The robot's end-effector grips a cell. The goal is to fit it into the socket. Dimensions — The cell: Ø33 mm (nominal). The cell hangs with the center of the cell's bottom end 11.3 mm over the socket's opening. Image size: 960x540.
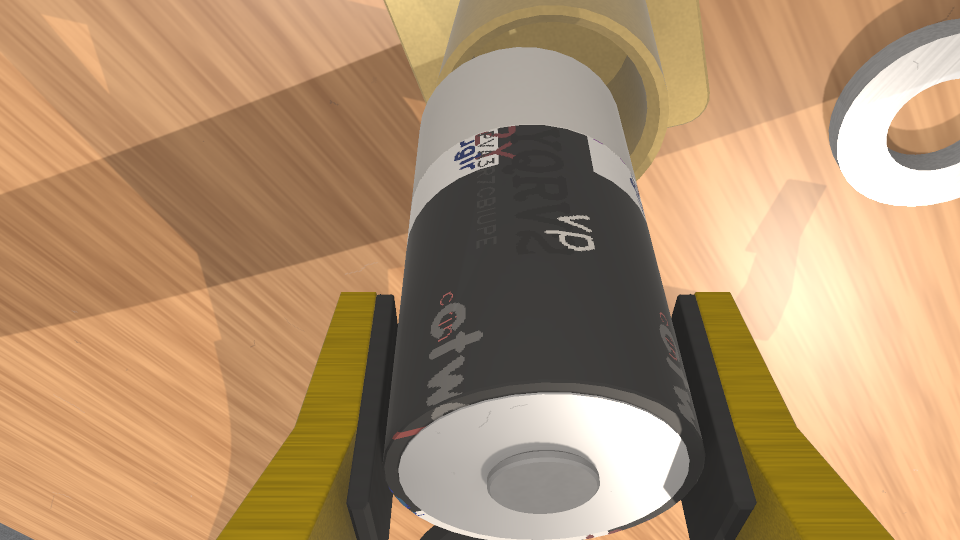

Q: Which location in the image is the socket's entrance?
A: (548, 122)

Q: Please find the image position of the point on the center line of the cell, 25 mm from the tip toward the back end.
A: (526, 241)

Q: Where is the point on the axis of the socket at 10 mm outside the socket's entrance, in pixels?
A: (547, 152)

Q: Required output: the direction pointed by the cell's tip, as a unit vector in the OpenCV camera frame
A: [0.00, -0.70, 0.71]

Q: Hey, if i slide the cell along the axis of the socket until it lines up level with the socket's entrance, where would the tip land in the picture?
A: (522, 105)

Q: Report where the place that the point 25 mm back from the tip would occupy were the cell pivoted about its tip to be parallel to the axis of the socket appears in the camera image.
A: (511, 233)

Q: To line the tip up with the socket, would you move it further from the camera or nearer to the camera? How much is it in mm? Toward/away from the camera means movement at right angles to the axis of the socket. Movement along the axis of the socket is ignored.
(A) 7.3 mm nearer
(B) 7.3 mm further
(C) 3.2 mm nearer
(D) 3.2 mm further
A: D

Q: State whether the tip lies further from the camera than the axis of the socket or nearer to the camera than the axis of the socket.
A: nearer

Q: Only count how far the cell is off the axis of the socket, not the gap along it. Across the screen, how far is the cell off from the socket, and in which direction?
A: 4.8 mm to the left

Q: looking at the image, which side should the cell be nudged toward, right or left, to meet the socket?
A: right

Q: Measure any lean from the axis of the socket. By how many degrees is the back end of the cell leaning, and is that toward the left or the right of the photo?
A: 5°, toward the right.

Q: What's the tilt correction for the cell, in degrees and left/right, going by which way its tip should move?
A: 5° right

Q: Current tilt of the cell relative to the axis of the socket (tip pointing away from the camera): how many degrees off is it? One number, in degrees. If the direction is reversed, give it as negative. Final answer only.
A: -3

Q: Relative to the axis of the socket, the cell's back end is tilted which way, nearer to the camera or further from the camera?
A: further
